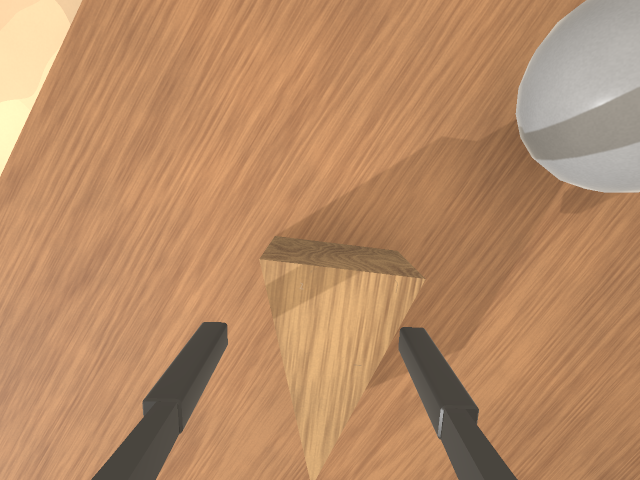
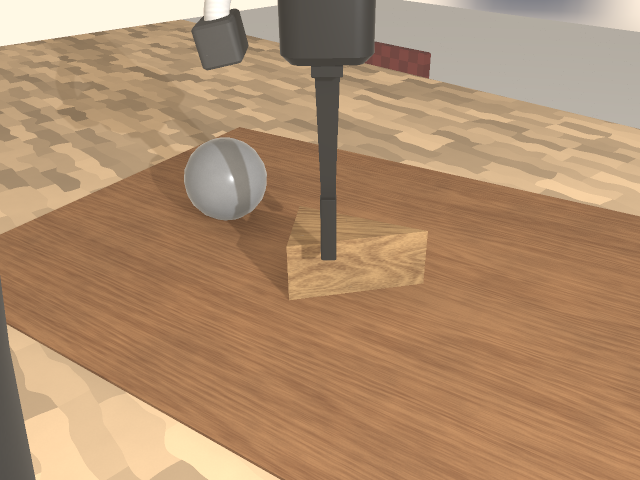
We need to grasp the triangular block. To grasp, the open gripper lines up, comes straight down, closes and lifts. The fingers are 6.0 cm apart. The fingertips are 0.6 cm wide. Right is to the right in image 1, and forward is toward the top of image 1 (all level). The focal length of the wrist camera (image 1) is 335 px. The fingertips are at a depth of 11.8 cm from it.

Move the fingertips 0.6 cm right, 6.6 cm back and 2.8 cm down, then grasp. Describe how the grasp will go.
It's held firmly, and lifts cleanly.
